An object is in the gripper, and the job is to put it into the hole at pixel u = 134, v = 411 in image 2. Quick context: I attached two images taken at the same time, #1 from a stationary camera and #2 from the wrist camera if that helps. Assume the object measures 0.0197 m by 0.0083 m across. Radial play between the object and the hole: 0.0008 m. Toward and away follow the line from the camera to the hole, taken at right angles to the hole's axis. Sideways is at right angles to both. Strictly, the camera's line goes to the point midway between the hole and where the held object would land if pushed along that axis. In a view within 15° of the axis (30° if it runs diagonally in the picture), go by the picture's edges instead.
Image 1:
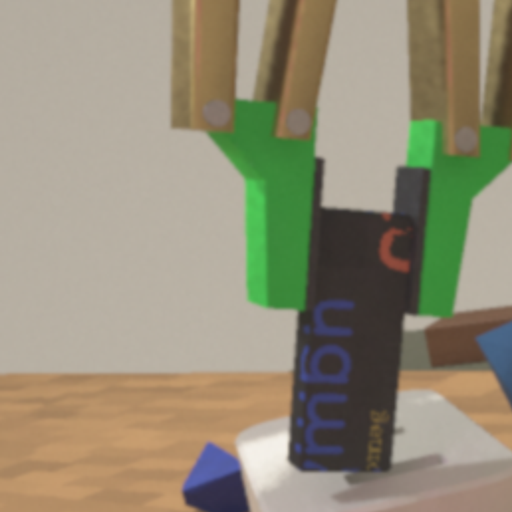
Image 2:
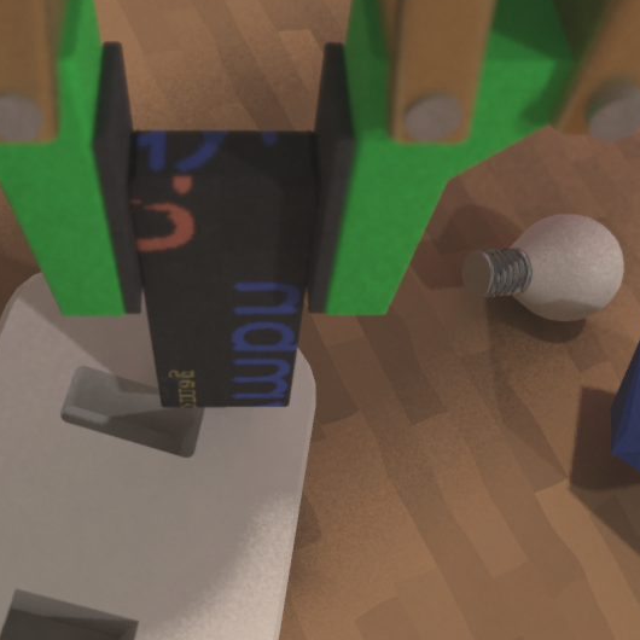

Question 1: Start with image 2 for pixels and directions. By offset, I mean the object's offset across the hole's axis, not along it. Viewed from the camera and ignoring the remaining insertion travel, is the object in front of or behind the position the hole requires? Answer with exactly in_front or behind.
behind

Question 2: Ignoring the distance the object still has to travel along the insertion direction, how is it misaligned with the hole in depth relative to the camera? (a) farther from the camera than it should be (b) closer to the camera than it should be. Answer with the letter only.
a

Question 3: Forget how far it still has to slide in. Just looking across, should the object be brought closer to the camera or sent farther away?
closer

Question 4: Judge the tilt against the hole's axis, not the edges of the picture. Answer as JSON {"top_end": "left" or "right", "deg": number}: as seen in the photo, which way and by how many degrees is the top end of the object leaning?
{"top_end": "left", "deg": 16}

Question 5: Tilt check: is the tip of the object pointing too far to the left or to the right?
right

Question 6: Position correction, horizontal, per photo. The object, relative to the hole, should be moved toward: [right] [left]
Left

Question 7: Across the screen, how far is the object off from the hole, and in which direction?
10.3 mm to the right

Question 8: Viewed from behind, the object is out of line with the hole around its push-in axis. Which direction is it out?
Counterclockwise
